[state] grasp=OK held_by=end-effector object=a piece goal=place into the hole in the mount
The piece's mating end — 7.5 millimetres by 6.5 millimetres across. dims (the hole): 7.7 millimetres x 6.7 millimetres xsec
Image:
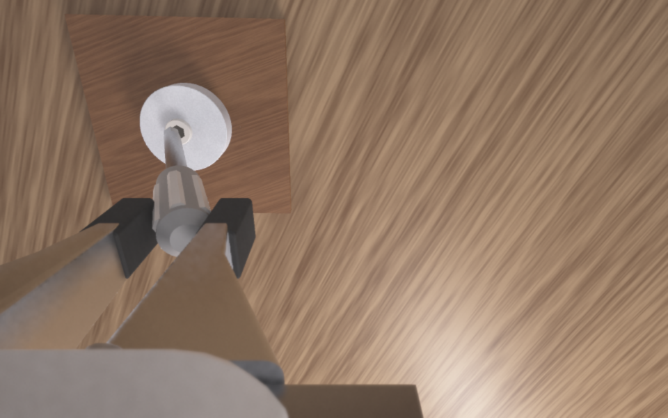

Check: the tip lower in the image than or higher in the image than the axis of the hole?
higher
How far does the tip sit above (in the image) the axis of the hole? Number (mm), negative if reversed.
1.3
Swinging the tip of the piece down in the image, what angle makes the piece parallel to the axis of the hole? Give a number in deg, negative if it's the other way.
1
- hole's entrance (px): (177, 132)
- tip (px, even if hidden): (171, 133)
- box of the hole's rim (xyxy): [170, 125, 184, 139]
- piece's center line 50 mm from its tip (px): (176, 164)
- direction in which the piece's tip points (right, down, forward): [-0.40, -0.40, 0.82]
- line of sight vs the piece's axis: 13°
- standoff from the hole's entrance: 8.2 mm
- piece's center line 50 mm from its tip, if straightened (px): (121, 164)
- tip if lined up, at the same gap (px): (171, 136)
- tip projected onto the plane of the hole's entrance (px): (177, 129)
